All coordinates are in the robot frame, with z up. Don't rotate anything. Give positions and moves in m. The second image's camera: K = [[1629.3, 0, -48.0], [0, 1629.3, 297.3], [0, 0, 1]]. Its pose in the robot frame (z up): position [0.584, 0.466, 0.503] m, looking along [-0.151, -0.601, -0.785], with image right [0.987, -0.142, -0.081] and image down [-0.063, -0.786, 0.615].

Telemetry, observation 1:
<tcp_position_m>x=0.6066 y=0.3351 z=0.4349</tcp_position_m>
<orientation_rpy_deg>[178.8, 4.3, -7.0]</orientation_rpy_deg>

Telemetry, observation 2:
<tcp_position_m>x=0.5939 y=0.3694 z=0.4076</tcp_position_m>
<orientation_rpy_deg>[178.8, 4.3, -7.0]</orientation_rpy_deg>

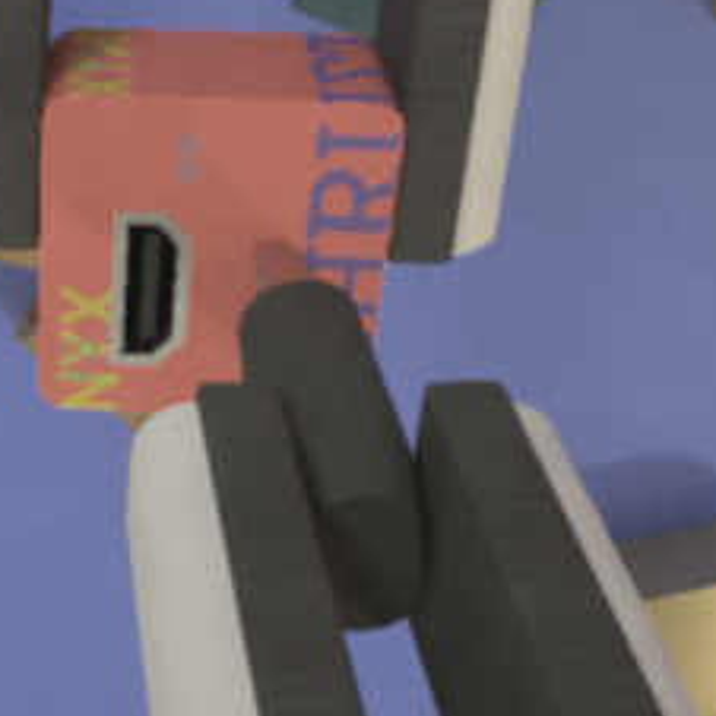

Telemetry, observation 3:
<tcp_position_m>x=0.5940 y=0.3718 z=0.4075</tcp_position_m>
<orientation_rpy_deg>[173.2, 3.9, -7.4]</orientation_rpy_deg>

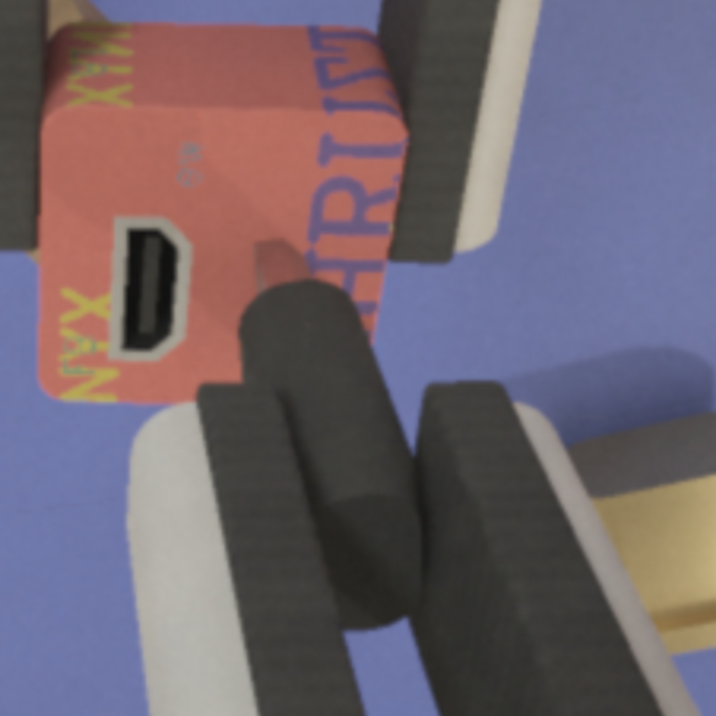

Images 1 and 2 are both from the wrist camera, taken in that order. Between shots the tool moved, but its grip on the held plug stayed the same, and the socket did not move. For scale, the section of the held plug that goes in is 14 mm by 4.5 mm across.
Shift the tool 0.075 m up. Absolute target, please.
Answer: x=0.5940 y=0.3718 z=0.4825
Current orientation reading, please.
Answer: [173.2, 3.9, -7.4]
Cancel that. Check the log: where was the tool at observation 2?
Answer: x=0.5939 y=0.3694 z=0.4076
